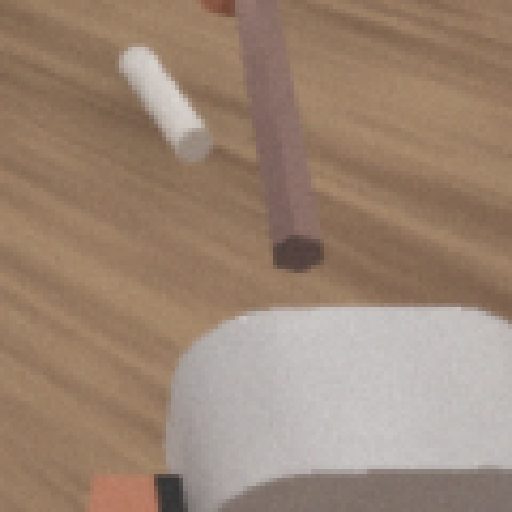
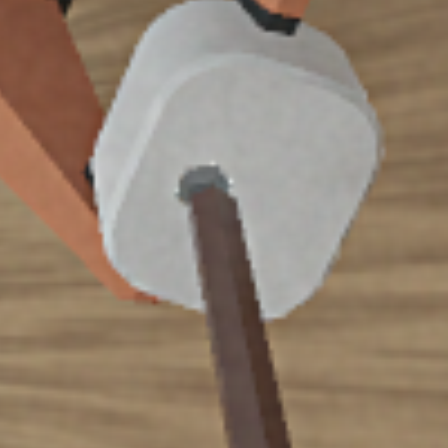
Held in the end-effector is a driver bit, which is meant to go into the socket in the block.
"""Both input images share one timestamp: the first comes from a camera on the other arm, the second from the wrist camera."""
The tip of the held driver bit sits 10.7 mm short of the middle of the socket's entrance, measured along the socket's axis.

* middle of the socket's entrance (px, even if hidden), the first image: (358, 370)
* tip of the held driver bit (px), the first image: (298, 256)
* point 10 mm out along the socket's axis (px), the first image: (334, 278)
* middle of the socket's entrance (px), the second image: (204, 189)
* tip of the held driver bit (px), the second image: (212, 206)
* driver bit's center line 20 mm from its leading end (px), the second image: (235, 324)
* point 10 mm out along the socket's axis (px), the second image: (217, 237)
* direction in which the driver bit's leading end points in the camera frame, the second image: [0.06, -0.38, 0.92]
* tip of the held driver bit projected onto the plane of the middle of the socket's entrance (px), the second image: (198, 157)
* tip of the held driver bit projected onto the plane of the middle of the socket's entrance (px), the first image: (322, 354)

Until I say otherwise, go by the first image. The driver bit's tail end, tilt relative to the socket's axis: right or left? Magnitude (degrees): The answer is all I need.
3.0° right

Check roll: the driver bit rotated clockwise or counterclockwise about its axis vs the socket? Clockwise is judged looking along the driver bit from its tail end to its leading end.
counterclockwise

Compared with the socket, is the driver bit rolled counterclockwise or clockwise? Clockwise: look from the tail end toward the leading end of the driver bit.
counterclockwise

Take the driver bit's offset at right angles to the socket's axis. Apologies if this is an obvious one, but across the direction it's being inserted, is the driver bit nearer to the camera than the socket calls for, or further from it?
nearer

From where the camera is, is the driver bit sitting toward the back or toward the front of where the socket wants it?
front

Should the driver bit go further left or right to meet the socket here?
right
